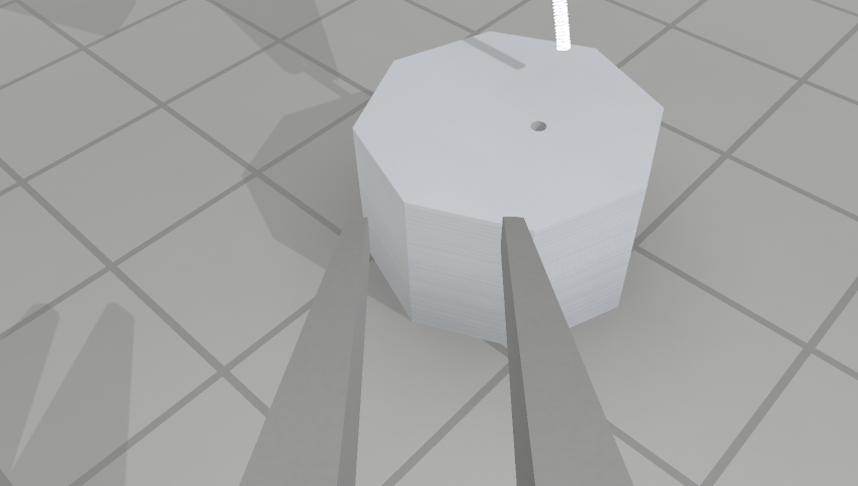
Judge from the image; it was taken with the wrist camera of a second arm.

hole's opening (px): (538, 126)
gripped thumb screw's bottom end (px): (563, 48)
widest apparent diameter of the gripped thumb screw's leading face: 14 px
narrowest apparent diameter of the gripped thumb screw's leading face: 4 px
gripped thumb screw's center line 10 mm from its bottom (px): (560, 13)
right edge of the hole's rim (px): (546, 126)
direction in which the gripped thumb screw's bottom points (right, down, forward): [0.17, 0.86, 0.48]
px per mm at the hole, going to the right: 3.7
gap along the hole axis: 12.0 mm
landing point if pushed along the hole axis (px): (559, 84)

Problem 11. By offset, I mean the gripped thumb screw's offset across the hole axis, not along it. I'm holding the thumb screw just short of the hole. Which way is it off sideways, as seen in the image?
Right.

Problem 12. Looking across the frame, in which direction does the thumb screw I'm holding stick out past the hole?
To the right.

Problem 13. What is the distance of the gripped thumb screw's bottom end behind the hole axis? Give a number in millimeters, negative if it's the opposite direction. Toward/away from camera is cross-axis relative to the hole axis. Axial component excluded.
20.1

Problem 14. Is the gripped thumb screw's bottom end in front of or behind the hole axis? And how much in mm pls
20.1 mm behind

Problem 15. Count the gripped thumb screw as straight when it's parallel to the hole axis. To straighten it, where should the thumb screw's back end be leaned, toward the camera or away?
It should be leaned toward the camera.
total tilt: 20°
